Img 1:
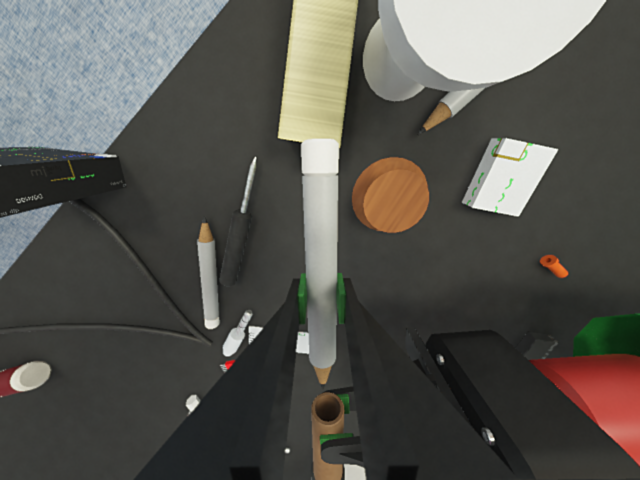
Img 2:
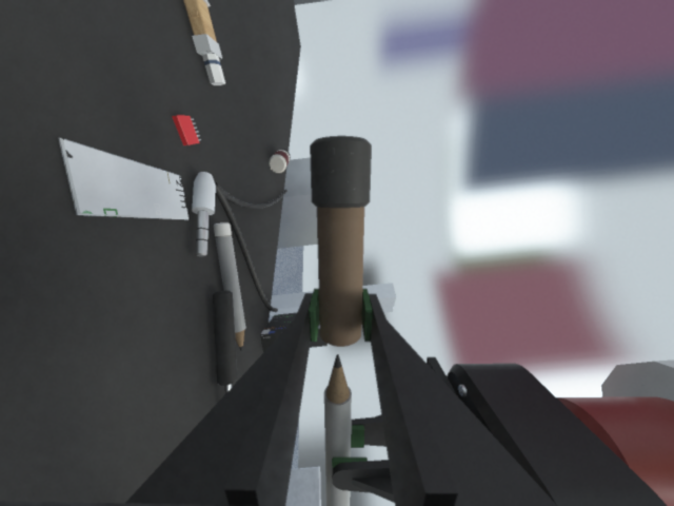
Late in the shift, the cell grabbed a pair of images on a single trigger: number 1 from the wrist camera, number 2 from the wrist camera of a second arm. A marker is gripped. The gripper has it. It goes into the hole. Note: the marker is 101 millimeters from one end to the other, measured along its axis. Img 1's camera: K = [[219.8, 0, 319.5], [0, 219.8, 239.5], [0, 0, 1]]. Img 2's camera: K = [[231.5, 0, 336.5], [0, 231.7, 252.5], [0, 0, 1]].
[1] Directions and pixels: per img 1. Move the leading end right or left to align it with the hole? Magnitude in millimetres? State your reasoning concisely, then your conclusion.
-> Leading end at x=322, y=388, hole at x=327, y=407
Gap along the axis ≈ 10.8 mm
Pushed straight in, it lands at x=323, y=405
Its miss has a component of 4.6 px left
Scale that way ≈ 2.17 px/mm
Offset = 4.6 / 2.17 = 2.1 mm
Answer: right, 2.1 mm
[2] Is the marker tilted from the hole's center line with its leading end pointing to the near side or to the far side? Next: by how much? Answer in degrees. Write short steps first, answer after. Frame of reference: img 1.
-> Leading end at x=322, y=388
50 mm back along its center line: x=321, y=290
If it were straight, that would be at x=321, y=290
The difference has a component of 0.0 px to the near side
At about 1.42 px/mm, that's 0.0 / 1.42 = 0.0 mm
Its tail end leans asin(0.0 / 50) = 0° that way
Answer: 0 degrees
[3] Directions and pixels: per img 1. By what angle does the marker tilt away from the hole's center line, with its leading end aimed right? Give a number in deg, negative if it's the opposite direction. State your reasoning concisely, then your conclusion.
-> Leading end at x=322, y=388
50 mm back along its center line: x=321, y=290
If it were straight, that would be at x=321, y=290
The difference has a component of 0.0 px left
At about 2.67 px/mm, that's 0.0 / 2.67 = 0.0 mm
Its tail end leans asin(0.0 / 50) = 0° that way
Answer: 0
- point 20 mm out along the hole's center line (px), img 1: x=327, y=374
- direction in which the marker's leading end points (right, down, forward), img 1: [0.01, 0.95, 0.32]
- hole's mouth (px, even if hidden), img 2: x=340, y=334
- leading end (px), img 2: x=337, y=355
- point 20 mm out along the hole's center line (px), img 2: x=340, y=379
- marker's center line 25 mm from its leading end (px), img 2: x=337, y=406
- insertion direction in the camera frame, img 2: [0.00, -0.97, -0.26]
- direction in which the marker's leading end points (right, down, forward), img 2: [0.00, -0.97, -0.26]
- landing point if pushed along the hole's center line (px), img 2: x=337, y=330
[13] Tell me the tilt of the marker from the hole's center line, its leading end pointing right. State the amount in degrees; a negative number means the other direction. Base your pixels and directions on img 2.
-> 0
